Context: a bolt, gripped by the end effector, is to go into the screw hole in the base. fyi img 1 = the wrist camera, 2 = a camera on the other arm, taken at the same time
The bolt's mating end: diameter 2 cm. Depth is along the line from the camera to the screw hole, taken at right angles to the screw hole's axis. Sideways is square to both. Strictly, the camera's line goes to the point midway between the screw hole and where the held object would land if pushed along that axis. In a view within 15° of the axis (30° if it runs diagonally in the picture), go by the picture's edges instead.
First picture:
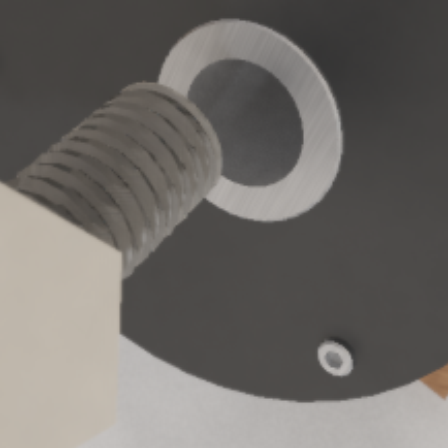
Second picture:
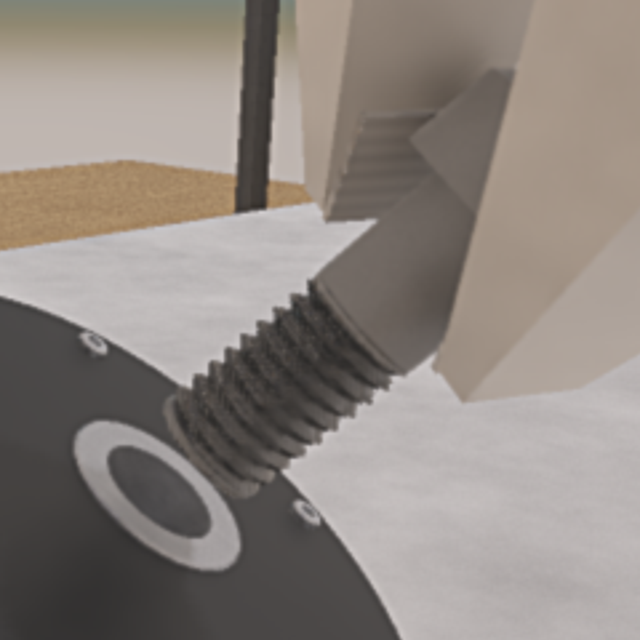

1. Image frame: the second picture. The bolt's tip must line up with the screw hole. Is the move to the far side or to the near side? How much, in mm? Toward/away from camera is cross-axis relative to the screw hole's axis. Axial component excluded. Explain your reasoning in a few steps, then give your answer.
The second picture: tip at (205, 449), screw hole at (159, 490)
The first picture: tip at (167, 138), screw hole at (242, 123)
Let g be the gap along the axis, d the offset away from the second picture's camera, and s the offset to the right in the second picture
s ≈ 1.4 mm
In the second picture it looks 9.3 mm out along the axis: 0.9 g + 0.44 d = 9.3
In the first picture it looks -4.0 mm across the axis (down is positive): 0.93 d + 0.37 s = -4.0
Solving: g = 12.7 mm, d = -4.9 mm
Answer: 4.9 mm to the far side
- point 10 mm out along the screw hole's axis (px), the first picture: (206, 146)
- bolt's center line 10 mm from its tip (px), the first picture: (127, 175)
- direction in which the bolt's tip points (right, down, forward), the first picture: [0.60, -0.49, 0.63]
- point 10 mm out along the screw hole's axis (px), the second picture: (196, 446)
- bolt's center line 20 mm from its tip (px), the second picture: (306, 367)
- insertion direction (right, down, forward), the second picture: [-0.53, 0.75, 0.40]
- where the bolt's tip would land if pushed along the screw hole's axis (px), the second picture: (157, 506)
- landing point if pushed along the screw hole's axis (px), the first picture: (214, 110)
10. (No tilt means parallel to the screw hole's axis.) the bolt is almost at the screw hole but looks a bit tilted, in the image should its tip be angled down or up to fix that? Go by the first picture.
its tip should be angled down.
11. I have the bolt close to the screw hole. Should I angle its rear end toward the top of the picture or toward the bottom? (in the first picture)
Top
